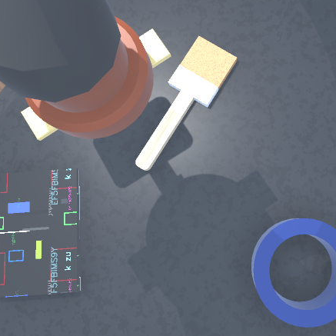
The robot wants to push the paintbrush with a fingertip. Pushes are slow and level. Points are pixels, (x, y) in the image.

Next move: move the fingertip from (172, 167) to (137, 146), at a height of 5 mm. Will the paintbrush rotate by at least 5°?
Yes.
